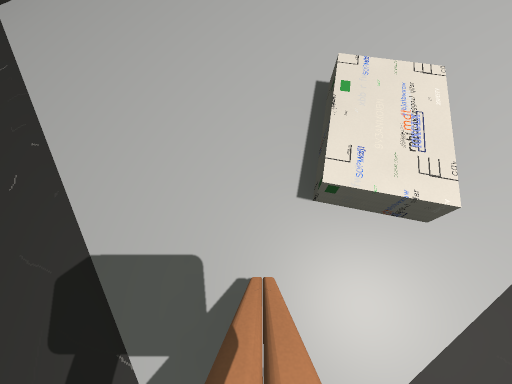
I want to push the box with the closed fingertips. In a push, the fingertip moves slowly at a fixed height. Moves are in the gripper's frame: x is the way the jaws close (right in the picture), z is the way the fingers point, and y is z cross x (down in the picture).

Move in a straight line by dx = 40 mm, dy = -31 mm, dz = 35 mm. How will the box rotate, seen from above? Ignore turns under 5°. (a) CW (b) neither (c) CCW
b

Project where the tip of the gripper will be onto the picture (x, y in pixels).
(351, 169)

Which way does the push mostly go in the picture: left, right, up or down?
up
